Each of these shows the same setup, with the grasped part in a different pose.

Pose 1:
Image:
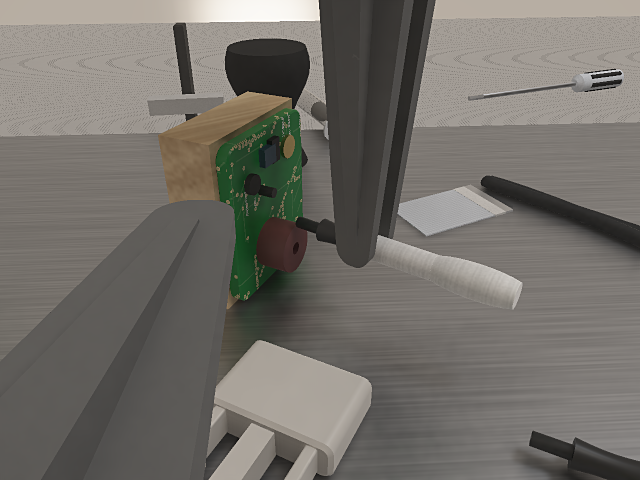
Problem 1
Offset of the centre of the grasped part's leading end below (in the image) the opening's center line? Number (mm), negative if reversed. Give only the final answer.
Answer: -8.3
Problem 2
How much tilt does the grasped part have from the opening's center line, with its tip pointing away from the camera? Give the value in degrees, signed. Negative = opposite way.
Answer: 6
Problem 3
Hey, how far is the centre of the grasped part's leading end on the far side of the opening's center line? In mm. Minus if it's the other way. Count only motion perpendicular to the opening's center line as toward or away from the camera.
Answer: -5.7
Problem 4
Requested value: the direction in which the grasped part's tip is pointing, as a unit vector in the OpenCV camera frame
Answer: [-0.83, -0.30, 0.48]
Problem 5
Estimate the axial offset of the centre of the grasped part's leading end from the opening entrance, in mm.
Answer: 1.3 mm

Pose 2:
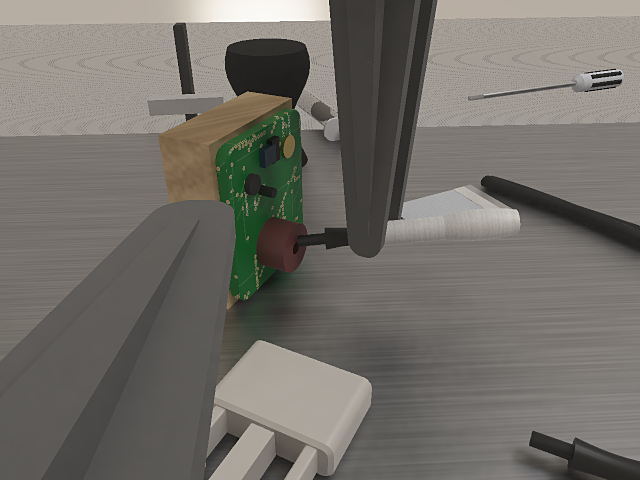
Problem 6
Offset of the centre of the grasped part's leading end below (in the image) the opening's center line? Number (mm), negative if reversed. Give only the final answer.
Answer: -2.4
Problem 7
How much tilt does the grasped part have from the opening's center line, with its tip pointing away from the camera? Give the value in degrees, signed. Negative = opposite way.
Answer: -16
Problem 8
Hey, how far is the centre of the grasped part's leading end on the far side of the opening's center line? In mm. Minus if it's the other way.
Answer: -1.7
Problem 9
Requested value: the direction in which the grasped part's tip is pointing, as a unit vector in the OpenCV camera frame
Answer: [-0.99, 0.09, 0.10]
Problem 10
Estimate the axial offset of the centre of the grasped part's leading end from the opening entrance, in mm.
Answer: 0.9 mm

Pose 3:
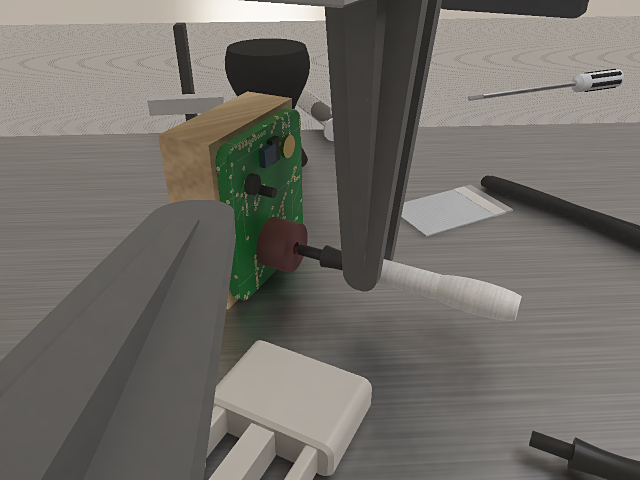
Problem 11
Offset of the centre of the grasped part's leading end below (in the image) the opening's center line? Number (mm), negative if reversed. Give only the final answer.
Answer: 0.0
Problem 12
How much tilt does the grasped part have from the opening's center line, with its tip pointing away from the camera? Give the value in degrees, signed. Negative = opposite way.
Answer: 0
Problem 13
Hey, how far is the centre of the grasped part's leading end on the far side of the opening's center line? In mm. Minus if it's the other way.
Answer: 0.0
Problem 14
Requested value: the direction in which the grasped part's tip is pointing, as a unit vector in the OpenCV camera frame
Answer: [-0.89, -0.24, 0.38]
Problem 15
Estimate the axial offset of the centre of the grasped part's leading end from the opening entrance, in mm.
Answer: 1.5 mm

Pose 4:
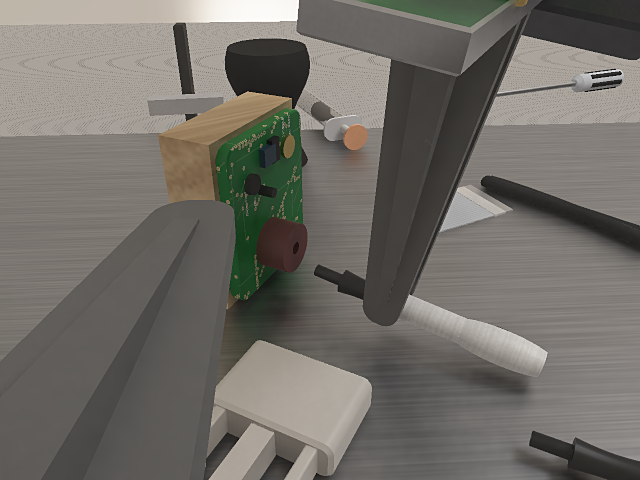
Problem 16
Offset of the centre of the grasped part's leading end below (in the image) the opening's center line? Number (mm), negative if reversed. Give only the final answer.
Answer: 4.8
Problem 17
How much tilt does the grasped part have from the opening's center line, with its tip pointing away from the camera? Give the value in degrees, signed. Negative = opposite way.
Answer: -4
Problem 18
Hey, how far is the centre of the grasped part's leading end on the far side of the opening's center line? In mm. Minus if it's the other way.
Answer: -6.0
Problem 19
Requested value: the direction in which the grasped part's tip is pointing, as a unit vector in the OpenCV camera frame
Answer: [-0.88, -0.36, 0.31]
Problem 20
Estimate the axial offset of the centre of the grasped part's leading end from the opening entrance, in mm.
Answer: 11.4 mm

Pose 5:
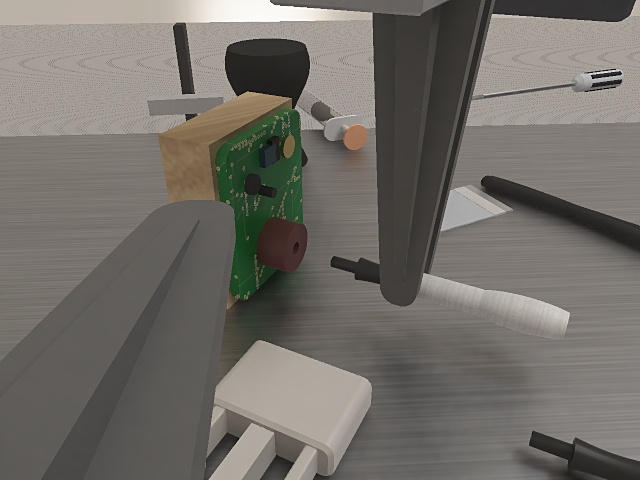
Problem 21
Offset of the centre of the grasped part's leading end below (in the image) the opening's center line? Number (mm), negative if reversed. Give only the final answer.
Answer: 0.9
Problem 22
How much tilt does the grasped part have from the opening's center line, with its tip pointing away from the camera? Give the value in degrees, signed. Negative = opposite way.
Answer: 0
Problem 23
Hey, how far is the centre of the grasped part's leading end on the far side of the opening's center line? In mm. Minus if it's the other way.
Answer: -1.2
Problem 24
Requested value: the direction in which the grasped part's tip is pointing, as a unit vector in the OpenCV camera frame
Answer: [-0.89, -0.24, 0.38]
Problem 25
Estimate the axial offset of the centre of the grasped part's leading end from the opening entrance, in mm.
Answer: 13.9 mm

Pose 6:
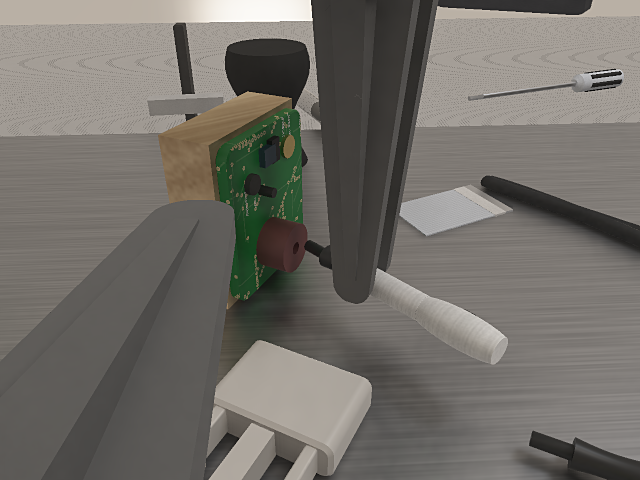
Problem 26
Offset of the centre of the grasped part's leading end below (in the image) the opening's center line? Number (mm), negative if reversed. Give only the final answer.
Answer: -2.0
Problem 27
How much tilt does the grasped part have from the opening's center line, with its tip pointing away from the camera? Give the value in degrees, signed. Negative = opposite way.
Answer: 18
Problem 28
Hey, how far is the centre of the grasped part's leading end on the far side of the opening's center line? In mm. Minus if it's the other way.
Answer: -1.9
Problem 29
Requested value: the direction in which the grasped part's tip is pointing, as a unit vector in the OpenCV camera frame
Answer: [-0.67, -0.38, 0.64]
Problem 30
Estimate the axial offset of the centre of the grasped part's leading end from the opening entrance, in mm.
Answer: 4.8 mm

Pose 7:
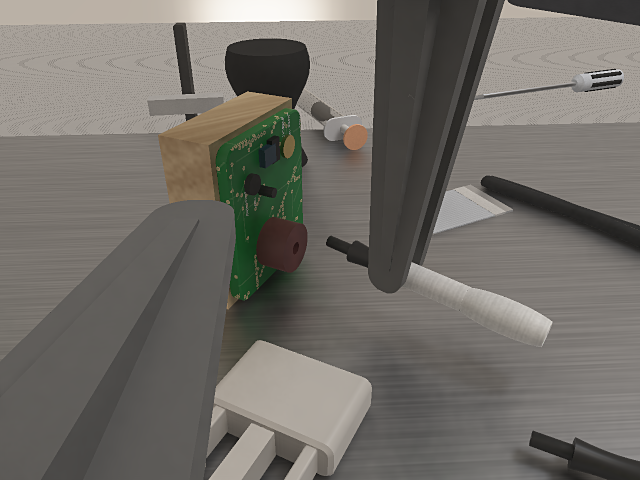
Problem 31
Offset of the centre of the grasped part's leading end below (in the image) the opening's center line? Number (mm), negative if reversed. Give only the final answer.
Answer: -5.0
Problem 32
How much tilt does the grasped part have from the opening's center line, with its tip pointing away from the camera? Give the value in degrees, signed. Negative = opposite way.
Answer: 5
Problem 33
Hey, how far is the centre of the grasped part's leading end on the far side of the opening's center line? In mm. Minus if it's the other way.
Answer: -0.6
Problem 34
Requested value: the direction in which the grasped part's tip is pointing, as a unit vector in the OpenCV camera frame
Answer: [-0.81, -0.36, 0.45]
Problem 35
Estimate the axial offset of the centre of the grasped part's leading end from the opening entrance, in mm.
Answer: 10.7 mm
